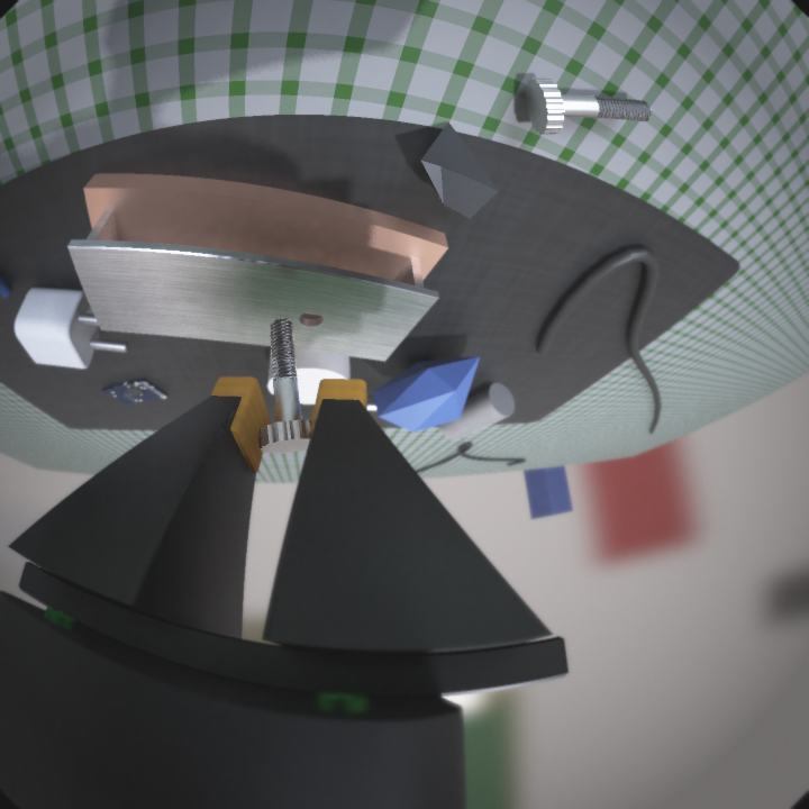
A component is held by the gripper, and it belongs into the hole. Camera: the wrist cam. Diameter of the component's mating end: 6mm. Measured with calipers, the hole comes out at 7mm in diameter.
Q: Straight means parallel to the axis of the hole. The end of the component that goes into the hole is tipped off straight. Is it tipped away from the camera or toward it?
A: toward
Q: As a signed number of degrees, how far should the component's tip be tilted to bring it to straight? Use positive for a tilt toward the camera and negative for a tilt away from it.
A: -4°
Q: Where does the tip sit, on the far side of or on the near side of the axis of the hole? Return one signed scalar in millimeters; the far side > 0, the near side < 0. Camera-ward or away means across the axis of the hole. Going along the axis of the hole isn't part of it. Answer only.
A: -10.6
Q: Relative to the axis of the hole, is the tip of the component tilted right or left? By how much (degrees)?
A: Left, 7°
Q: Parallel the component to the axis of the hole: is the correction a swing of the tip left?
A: No
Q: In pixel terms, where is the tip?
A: [281, 323]
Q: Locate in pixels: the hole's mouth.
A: [311, 319]
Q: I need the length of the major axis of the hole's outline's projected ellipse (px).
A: 24 px
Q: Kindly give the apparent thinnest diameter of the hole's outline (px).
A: 14 px
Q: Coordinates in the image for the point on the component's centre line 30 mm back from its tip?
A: [291, 442]
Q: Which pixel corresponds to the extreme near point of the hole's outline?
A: [312, 312]
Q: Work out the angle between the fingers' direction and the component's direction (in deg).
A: 29°
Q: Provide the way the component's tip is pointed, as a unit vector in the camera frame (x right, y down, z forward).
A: [-0.19, -0.95, 0.26]
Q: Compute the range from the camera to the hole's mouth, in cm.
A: 10.3 cm
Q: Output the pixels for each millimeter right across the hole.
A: 3.4
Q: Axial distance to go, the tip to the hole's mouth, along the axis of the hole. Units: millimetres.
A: 9.4 mm
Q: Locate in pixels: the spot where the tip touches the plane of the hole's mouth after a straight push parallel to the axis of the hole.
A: [284, 294]
